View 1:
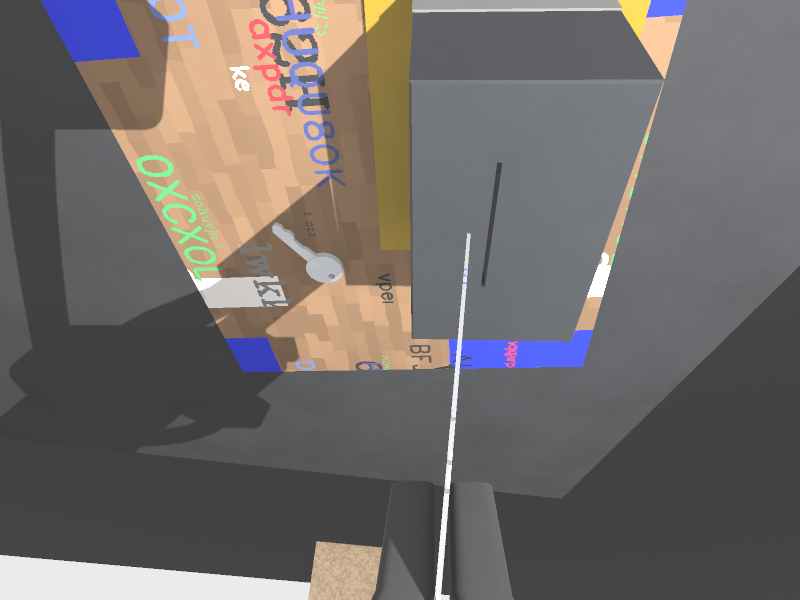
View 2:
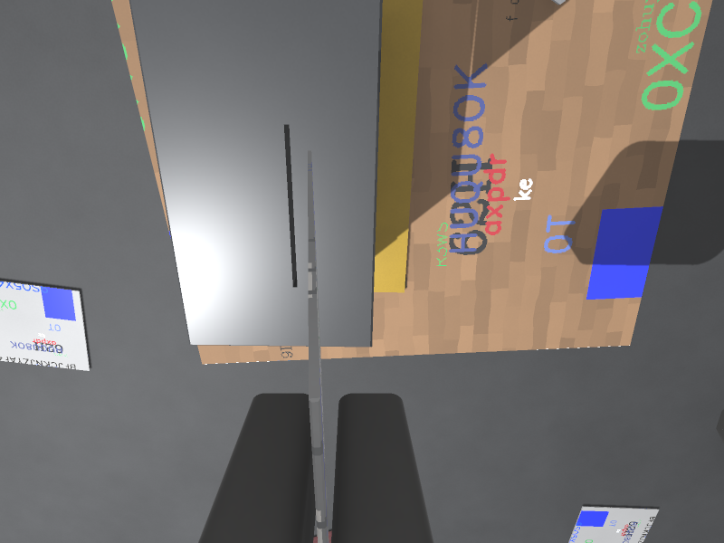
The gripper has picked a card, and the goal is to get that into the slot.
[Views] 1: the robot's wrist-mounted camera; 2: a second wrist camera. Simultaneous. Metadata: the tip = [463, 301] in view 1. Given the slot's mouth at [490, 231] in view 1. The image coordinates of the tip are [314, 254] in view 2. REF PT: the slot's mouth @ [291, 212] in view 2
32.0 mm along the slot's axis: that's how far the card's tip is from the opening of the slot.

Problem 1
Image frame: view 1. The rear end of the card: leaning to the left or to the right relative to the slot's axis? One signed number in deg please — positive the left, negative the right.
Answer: 6
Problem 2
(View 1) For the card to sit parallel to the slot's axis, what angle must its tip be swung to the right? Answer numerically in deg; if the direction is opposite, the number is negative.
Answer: -6
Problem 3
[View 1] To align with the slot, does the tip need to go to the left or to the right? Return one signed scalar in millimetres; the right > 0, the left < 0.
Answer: 10.1
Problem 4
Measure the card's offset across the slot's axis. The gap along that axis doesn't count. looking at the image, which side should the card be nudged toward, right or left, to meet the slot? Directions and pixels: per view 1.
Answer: right
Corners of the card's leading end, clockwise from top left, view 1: [466, 236], [470, 237], [461, 351], [458, 351]
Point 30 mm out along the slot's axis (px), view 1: [497, 297]
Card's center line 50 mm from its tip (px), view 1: [450, 457]
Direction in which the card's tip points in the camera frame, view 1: [0.14, -0.74, 0.66]
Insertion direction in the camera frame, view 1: [0.04, -0.74, 0.67]
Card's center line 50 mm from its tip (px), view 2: [318, 378]
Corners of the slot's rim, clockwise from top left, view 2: [284, 127], [289, 127], [297, 285], [292, 285]
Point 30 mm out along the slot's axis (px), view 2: [276, 250]
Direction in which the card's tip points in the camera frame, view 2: [-0.10, -0.44, 0.89]
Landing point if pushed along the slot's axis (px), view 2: [323, 213]
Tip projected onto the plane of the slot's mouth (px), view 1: [460, 231]
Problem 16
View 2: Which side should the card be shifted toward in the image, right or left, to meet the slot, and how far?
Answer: Left, 9.8 mm
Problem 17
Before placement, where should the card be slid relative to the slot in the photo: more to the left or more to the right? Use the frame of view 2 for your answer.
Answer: It should be slid more to the left.
